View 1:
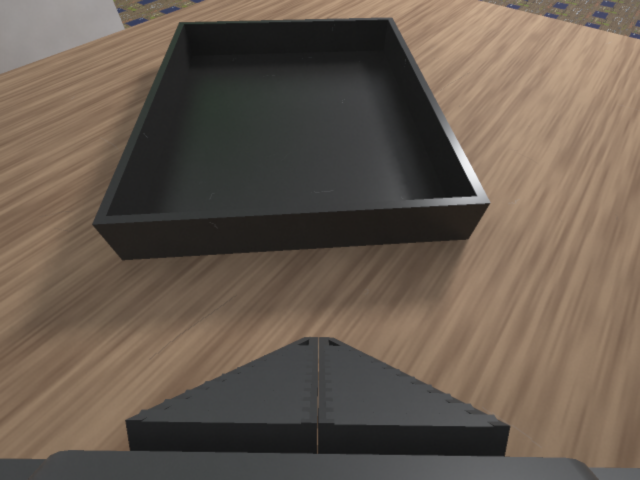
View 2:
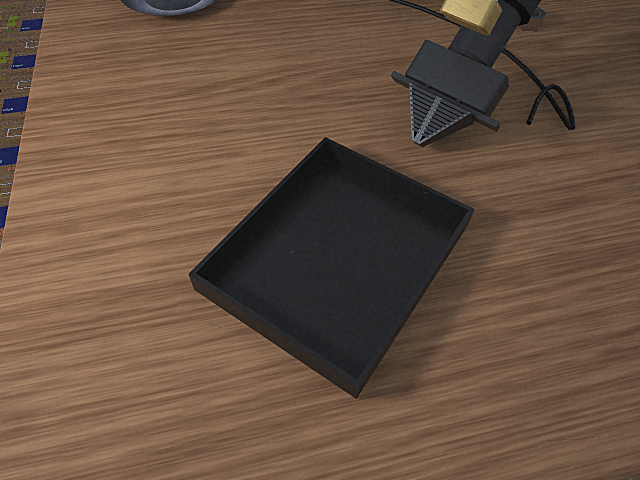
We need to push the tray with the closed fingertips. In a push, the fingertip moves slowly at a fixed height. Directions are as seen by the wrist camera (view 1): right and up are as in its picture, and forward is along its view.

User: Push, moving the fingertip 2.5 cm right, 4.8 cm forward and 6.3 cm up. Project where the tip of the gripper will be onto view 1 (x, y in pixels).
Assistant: [373, 185]

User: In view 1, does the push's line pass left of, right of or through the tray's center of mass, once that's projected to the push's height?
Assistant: Right of it

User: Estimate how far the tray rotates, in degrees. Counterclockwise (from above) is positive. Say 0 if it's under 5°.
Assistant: 8
